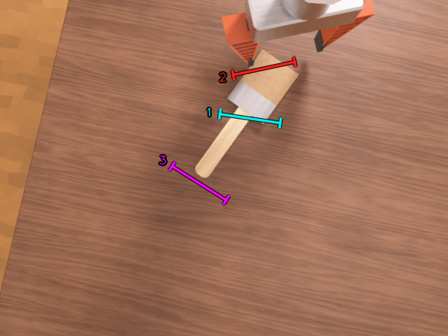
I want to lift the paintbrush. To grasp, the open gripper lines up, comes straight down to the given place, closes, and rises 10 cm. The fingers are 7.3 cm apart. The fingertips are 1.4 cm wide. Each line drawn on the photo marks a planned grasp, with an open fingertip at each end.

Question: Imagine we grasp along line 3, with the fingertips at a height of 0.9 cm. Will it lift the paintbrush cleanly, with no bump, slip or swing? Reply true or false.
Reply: false
